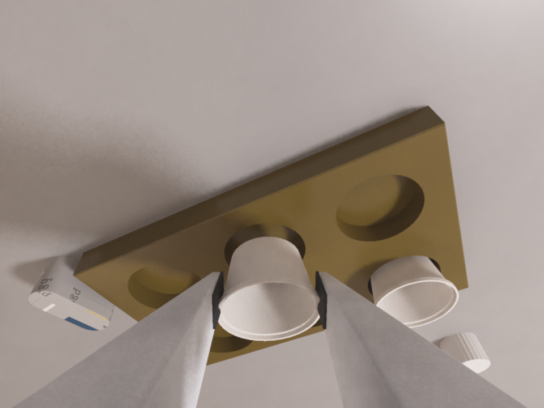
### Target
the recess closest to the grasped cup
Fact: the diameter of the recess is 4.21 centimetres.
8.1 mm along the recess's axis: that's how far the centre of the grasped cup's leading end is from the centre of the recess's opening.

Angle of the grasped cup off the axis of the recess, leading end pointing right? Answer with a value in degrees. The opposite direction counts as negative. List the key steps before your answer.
Leading end at (265, 260)
20 mm back along its center line: (268, 295)
If it were straight, that would be at (268, 295)
The difference has a component of 0.0 px left
At about 2.24 px/mm, that's 0.0 / 2.24 = 0.0 mm
Its back end leans asin(0.0 / 20) = 0° that way
Answer: 0

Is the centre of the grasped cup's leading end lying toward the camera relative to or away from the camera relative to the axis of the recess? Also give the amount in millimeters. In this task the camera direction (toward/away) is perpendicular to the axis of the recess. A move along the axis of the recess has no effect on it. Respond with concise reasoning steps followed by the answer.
Leading end at (265, 260), recess at (265, 253)
Gap along the axis ≈ 8.1 mm
Pushed straight in, it lands at (265, 248)
Its miss has a component of 4.3 px toward the camera
Scale that way ≈ 1.32 px/mm
Offset = 4.3 / 1.32 = 3.3 mm
Answer: 3.3 mm toward

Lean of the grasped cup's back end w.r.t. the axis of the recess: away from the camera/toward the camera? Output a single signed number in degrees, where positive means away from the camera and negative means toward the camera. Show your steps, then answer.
If it were straight, the grasped cup would be seen about 49° from end-on
It's seen about 50° from end-on
Its back end leans 50 - 49 = 1° away from the camera, so its leading end points toward the camera
Answer: 1

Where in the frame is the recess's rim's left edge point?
(224, 256)

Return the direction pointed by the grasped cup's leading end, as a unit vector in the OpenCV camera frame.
[-0.06, -0.64, 0.76]
